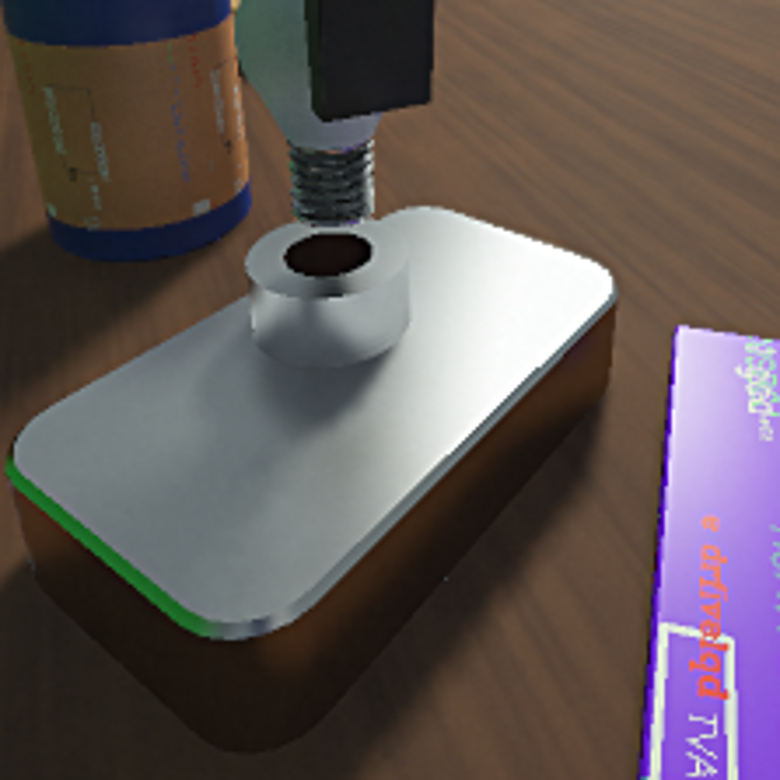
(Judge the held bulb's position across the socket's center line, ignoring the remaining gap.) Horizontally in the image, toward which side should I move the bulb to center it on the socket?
The left.
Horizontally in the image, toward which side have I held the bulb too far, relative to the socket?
The right.
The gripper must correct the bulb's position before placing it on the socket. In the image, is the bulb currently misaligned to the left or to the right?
To the right
